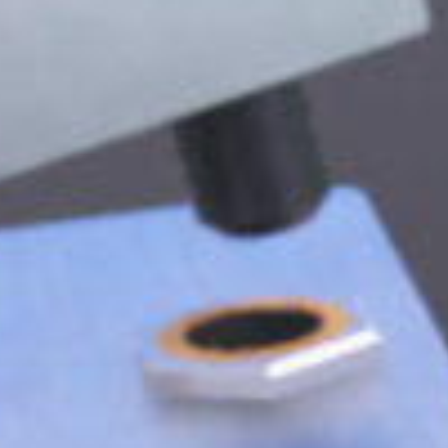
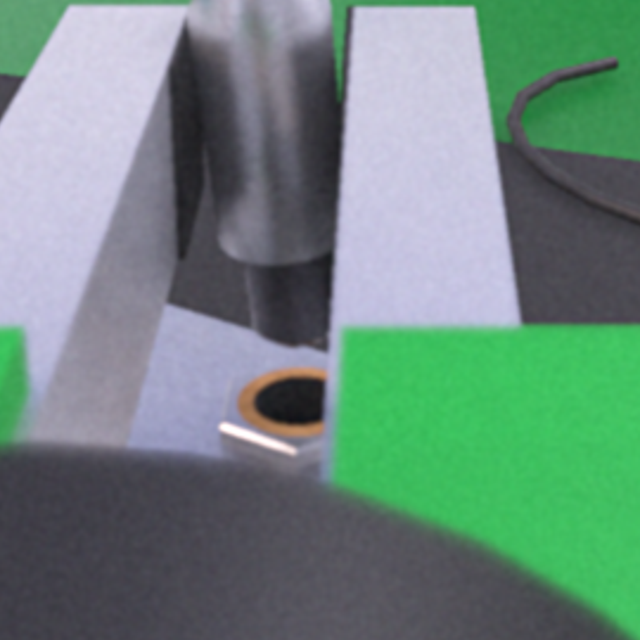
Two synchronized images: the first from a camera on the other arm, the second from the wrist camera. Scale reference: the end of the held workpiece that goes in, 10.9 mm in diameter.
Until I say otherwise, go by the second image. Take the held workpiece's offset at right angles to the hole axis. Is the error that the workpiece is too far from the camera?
Yes

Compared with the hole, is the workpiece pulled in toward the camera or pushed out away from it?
Pushed out

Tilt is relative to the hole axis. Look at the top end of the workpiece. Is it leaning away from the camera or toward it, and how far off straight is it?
Toward the camera, 4 degrees

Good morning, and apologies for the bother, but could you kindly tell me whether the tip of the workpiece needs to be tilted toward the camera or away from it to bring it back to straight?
Toward

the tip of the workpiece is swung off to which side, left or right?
right

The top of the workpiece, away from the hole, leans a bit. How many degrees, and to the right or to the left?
6° to the left

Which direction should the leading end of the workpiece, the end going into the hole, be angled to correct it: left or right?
left
